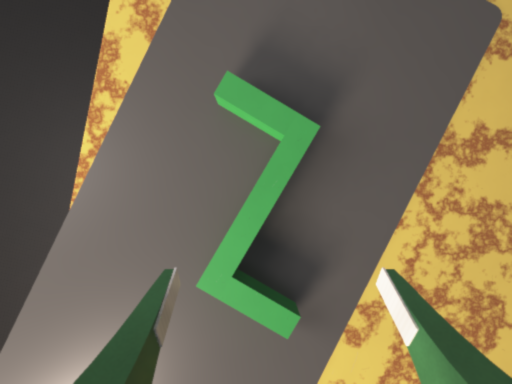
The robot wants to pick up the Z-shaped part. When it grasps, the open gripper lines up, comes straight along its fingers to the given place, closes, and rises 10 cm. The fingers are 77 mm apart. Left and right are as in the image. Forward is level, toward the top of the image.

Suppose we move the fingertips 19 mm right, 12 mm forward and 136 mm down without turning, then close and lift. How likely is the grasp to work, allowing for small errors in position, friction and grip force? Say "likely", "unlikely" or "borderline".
unlikely

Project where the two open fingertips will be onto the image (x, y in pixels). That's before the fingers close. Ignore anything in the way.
[243, 210] and [326, 210]
